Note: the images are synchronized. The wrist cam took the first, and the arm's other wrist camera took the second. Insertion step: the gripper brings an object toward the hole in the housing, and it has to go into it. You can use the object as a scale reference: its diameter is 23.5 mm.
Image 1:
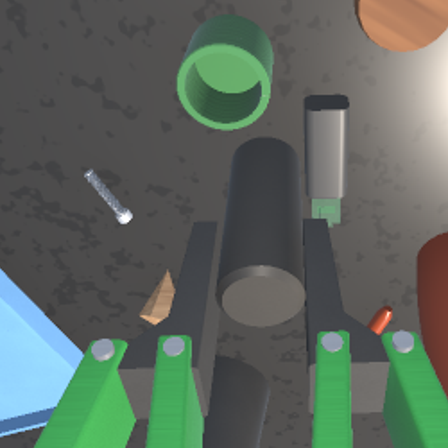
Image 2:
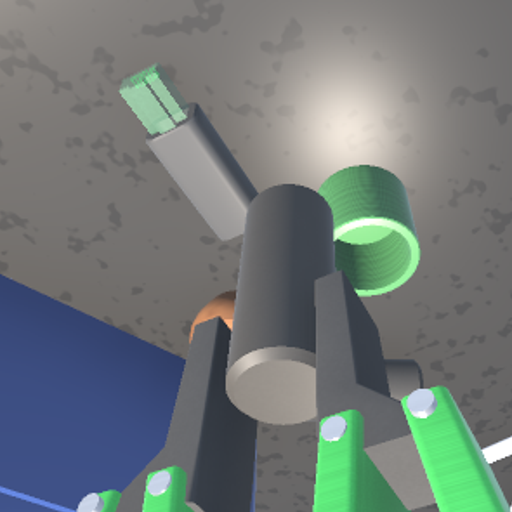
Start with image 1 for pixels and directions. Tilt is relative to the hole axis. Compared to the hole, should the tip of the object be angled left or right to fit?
Right.
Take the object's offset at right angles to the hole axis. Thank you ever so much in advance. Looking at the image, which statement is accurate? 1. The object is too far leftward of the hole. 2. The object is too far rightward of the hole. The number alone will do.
2
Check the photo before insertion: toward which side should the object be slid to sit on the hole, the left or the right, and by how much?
The left, 18 mm
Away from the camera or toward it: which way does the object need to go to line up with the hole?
toward
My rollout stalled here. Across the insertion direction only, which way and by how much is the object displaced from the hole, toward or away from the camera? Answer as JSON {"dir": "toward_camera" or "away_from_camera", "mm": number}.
{"dir": "away_from_camera", "mm": 23}
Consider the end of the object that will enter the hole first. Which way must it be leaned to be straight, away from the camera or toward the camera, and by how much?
Away from the camera, 2°
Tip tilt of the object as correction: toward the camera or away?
As correction, the tip should be tilted 2° away from the camera.
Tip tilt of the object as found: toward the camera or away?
As found, the tip is tilted 2° toward the camera.
